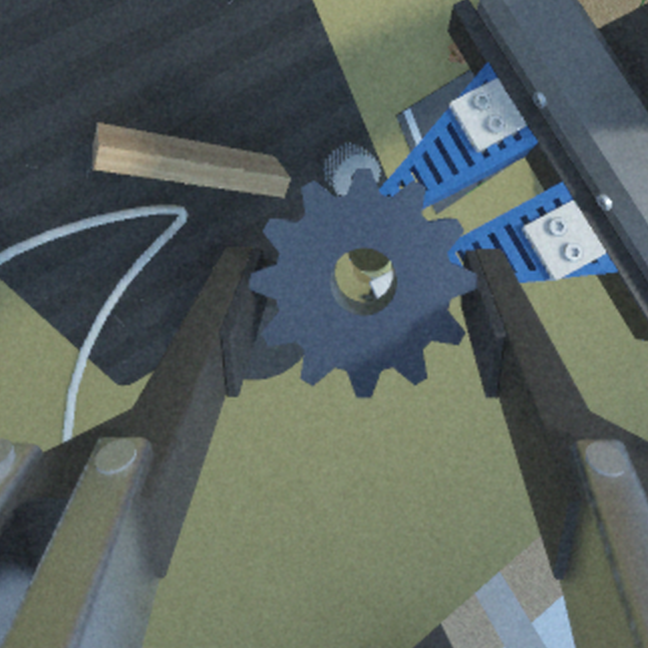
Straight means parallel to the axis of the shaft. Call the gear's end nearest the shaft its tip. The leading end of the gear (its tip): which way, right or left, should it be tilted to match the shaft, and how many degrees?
Right, 3°

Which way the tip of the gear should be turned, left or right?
It should be turned to the right.

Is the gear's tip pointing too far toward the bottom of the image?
No

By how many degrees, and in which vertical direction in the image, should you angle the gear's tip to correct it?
8° down

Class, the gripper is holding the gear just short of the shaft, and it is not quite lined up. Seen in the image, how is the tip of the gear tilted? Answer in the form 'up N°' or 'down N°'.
up 8°

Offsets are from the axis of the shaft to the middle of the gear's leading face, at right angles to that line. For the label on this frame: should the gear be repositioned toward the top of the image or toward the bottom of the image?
Top

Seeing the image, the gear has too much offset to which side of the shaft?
The left

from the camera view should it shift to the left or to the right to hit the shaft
to the right

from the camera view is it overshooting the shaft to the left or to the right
to the left
